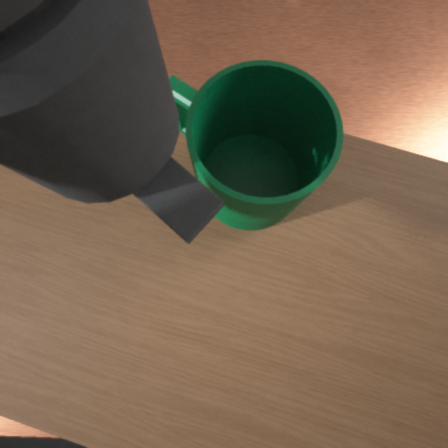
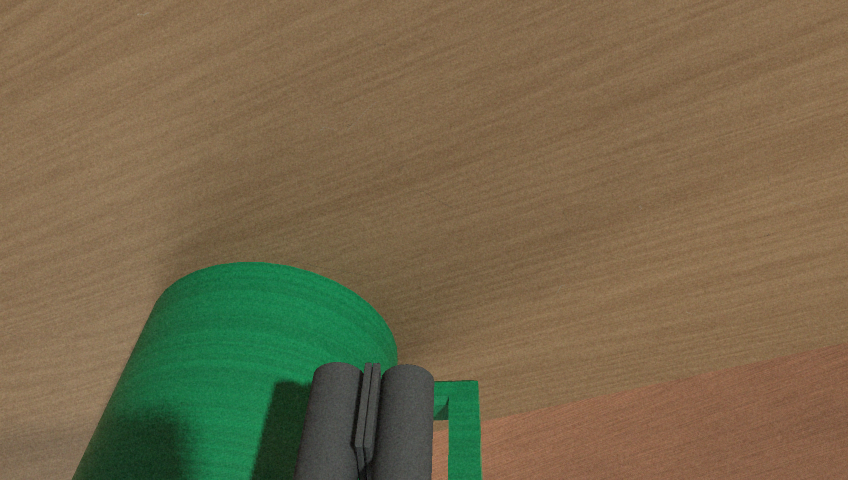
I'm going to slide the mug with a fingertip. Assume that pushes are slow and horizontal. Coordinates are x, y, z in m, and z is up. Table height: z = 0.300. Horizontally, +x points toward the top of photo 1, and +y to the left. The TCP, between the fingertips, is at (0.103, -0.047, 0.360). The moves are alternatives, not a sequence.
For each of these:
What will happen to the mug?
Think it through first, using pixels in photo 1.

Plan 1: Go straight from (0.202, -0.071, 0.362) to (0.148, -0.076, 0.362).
Center of mass: (247, 159)
Path: (180, 32) to (185, 105)
Looking along the push, its line passes 0.039 m right of the center of mass.
Pushing on the right turns it counterclockwise.
Answer: It slides, and turns counterclockwise by about 20° (seen from above).

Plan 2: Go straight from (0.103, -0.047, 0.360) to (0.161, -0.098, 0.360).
Center of mass: (247, 159)
Path: (134, 174) to (220, 88)
Looking along the push, its line passes 0.037 m left of the center of mass.
Pushing on the left turns it clockwise.
Answer: It slides, and turns clockwise by about 25° (seen from above).
